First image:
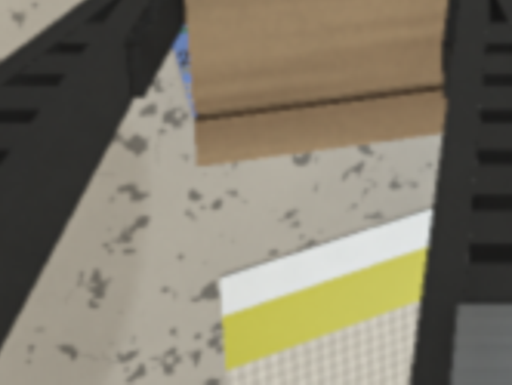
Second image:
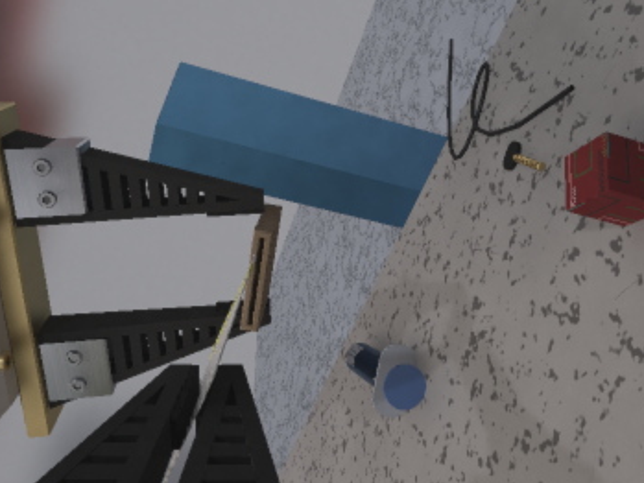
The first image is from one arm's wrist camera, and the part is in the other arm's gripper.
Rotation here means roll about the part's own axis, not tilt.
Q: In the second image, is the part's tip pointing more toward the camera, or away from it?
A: Away
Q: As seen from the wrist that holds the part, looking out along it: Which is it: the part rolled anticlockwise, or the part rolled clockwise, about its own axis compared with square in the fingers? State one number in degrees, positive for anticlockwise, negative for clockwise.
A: -24
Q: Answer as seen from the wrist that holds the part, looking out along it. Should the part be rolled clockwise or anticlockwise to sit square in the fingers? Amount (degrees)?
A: 24° anticlockwise
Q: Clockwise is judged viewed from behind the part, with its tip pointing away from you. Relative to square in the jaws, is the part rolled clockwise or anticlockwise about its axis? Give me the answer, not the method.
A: Clockwise
